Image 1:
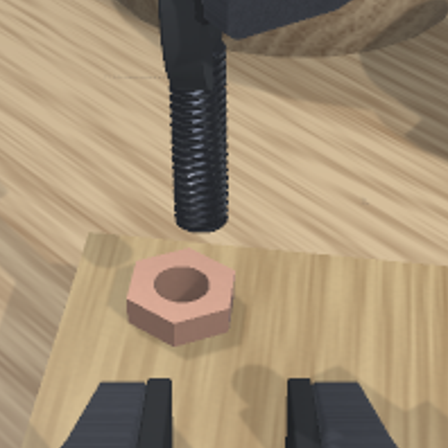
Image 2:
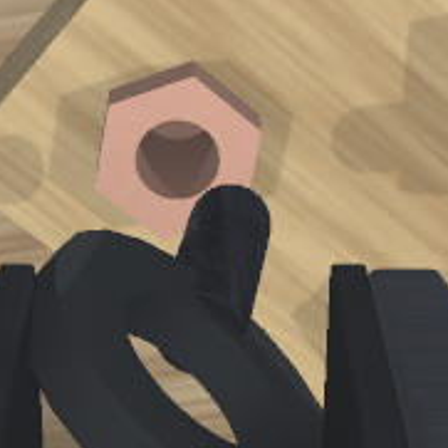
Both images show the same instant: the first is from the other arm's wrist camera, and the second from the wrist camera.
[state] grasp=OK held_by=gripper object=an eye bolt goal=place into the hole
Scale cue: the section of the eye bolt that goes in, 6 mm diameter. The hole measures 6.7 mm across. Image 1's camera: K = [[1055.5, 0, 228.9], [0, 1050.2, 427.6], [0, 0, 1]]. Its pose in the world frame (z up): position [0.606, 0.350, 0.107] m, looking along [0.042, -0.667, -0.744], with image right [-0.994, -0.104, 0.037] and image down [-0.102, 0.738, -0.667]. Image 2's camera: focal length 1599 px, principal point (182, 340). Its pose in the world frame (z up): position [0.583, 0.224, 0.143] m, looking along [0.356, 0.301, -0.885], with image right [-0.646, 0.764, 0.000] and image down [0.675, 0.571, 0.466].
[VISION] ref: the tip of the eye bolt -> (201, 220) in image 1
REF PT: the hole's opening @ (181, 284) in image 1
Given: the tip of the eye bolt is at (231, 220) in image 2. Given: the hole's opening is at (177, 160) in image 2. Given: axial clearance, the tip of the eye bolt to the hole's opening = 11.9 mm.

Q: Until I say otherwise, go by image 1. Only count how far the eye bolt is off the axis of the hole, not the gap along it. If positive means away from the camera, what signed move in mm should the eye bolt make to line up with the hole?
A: +3.3 mm

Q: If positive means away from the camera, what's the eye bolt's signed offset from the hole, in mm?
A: -3.3 mm

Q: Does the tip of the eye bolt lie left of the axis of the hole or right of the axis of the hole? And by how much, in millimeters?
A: Right, 2.2 mm

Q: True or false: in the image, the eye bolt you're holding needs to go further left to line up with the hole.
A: True

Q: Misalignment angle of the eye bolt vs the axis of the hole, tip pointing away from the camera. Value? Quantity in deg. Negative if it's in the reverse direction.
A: -7
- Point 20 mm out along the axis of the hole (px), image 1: (182, 139)
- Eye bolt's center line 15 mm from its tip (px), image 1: (197, 88)
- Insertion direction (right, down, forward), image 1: [-0.04, 0.67, 0.74]
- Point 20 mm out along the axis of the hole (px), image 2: (176, 267)
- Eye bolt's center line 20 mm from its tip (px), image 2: (197, 339)
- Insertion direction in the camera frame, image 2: [0.00, -0.47, 0.88]
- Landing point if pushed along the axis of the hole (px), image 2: (227, 160)
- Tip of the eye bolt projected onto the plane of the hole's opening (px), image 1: (199, 302)

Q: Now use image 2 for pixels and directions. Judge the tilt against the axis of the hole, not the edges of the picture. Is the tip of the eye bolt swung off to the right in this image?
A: Yes.

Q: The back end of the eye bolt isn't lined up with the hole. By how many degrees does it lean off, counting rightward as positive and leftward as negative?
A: -7°
